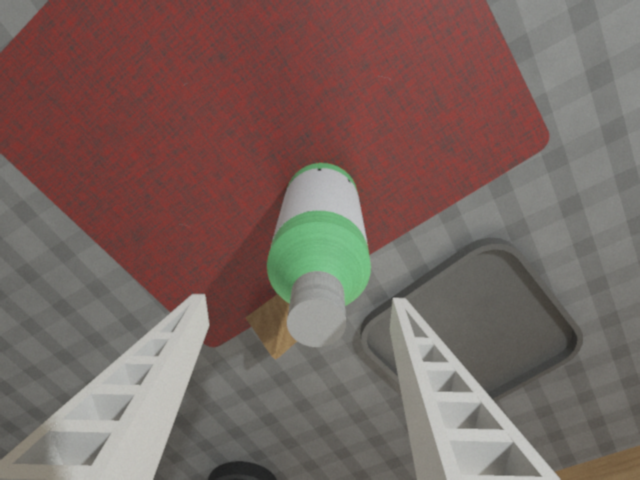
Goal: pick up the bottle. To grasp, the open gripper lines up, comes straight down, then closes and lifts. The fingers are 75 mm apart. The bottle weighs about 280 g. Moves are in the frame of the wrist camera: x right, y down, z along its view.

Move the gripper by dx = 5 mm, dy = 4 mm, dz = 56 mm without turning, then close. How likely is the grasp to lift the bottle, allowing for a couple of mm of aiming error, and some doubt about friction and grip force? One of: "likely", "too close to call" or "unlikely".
likely

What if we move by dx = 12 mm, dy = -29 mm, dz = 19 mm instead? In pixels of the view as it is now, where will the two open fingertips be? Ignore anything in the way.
(244, 238) and (410, 241)

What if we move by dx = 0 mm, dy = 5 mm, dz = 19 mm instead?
(218, 315) and (383, 318)

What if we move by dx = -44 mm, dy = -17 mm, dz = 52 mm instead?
(151, 261) and (291, 264)

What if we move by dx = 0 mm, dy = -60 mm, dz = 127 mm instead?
(256, 196) and (360, 198)
